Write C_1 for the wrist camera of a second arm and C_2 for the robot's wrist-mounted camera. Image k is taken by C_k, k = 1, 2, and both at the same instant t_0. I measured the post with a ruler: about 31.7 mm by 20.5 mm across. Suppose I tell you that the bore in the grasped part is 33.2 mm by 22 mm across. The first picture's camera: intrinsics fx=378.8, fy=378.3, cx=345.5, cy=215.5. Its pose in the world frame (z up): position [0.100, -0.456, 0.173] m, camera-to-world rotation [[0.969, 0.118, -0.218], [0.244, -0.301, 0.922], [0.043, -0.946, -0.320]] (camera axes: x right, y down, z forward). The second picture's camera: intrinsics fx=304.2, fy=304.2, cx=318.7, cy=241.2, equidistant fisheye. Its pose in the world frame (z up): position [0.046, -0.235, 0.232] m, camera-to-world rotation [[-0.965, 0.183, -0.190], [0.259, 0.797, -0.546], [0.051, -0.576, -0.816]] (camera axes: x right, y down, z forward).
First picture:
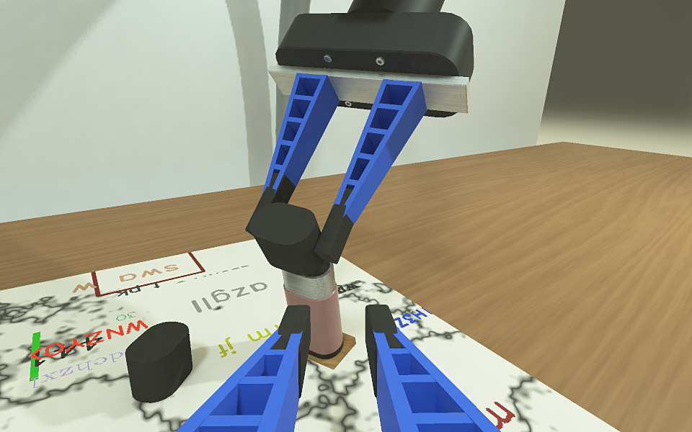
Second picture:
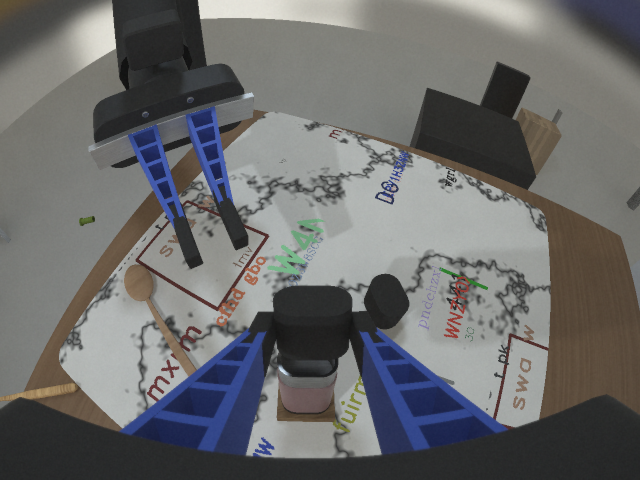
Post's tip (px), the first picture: (306, 264)
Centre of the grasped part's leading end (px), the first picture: (296, 253)
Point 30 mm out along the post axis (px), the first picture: (299, 219)
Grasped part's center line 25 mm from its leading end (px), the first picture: (283, 224)
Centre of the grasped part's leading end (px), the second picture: (312, 343)
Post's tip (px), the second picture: (307, 359)
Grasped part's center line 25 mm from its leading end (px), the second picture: (312, 302)
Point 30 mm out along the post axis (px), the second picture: (309, 329)
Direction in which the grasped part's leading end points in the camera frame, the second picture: [-0.01, 0.92, 0.40]
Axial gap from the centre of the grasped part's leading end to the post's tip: 9.8 mm
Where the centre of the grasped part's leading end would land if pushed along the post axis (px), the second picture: (312, 352)
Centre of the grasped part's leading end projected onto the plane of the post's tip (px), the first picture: (299, 267)
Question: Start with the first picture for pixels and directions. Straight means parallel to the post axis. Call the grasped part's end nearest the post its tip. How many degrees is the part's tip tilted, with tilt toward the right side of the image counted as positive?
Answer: 10°
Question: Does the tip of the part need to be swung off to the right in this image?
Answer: No.
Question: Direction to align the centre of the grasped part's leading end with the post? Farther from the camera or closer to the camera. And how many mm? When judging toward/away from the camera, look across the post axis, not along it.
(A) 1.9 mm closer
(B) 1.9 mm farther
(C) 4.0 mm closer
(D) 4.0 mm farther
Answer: B
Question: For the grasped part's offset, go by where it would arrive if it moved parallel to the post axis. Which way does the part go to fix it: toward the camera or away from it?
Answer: Away from the camera, 1.9 mm.
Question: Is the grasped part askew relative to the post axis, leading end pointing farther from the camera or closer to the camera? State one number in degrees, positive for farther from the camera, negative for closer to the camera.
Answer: 15
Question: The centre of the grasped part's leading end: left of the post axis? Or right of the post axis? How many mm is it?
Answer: Left, 4.5 mm
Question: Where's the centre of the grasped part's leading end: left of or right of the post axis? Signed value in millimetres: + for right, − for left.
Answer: -4.5
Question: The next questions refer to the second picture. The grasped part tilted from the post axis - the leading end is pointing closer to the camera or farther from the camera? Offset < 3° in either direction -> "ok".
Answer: Closer
